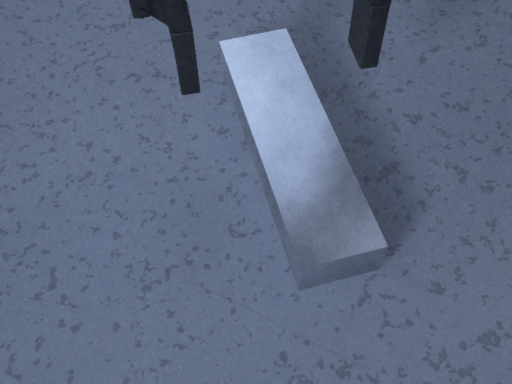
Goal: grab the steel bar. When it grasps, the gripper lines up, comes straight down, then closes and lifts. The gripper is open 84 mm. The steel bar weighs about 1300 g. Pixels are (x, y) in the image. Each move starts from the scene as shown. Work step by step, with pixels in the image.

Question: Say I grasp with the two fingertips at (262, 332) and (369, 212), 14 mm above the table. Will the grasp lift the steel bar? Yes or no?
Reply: Way in: a finger hits the steel bar at (358, 184).
Answer: No

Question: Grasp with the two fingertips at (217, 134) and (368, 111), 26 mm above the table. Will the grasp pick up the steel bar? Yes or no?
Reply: Way in: clear.
Between the pads: nothing. They close 3 mm short of it.
Answer: No

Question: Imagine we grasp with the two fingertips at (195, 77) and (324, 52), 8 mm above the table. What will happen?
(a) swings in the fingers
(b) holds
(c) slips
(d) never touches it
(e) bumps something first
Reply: Way in: clear.
The fingers overlap it by 16 mm from their tips.
Width at the pads: 42 mm
Once gripped, the pads press on it head-on.
Weight: about 1300 g
Center of mass: (291, 143), 70 mm horizontally from the middle of where it's gripped
That's more twist than the pads can resist.
Answer: a

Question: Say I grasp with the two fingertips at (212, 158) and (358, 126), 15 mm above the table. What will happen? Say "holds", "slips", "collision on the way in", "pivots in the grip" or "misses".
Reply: Way in: clear.
The fingers overlap it by 8 mm from their tips.
Width at the pads: 43 mm
Once gripped, the pads press on it head-on.
Weight: about 1300 g
Center of mass: (291, 143), 2 mm horizontally from the middle of where it's gripped
The pads can hold that.
Answer: holds

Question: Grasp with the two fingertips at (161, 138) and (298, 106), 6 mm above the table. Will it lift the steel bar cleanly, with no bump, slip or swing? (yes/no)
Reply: Way in: a finger hits the steel bar at (308, 99).
Answer: no
